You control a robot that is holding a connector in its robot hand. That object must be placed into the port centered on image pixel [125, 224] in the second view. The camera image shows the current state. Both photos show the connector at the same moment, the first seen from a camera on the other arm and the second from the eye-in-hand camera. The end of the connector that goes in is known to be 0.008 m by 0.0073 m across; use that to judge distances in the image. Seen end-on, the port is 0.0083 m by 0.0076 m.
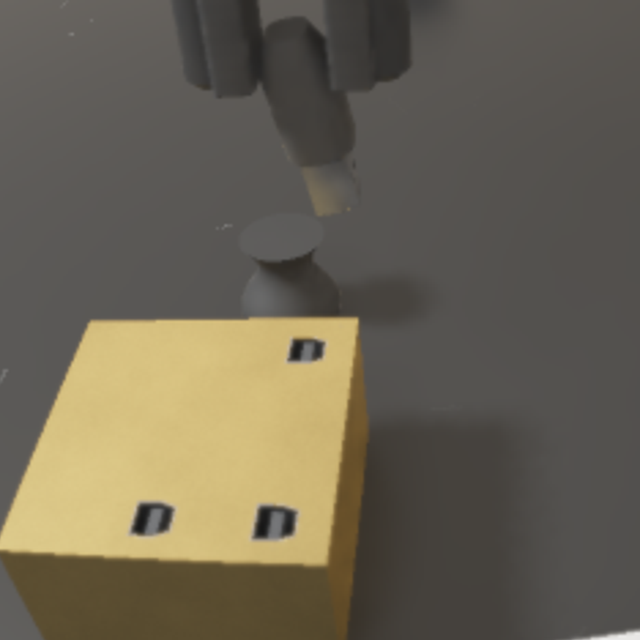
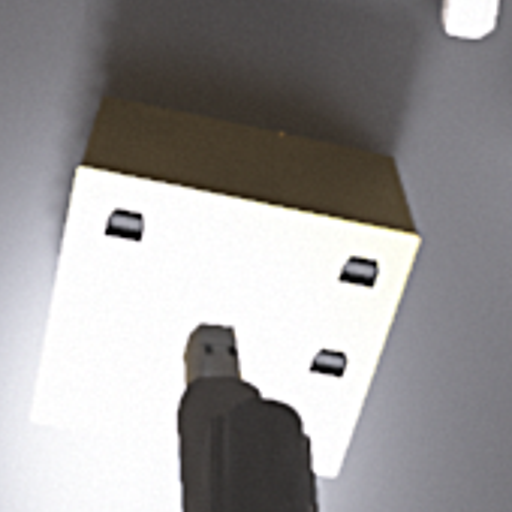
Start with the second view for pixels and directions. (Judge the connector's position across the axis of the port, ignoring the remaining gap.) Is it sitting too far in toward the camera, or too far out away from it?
Too far in toward the camera
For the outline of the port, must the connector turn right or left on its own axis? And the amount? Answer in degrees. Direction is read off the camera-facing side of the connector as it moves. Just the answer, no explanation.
0°
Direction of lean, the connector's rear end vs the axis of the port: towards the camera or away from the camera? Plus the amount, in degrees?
9° away
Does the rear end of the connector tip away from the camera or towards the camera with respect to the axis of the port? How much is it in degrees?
9° away
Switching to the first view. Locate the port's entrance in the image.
(306, 350)
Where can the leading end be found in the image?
(340, 199)
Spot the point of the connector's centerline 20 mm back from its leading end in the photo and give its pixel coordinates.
(310, 105)
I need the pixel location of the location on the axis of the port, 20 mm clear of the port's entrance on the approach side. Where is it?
(296, 275)
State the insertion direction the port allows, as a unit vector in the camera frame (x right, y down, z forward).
[0.10, 0.73, 0.68]
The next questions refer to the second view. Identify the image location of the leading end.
(211, 338)
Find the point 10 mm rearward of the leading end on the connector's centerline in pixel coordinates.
(217, 391)
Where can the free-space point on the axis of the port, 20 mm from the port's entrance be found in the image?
(113, 282)
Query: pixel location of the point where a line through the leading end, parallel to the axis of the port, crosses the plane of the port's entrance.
(218, 185)
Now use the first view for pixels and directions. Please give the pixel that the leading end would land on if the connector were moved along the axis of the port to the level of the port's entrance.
(360, 401)
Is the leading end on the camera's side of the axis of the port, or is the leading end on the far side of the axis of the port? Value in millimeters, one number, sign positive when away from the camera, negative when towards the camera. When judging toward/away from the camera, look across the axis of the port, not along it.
-17.9
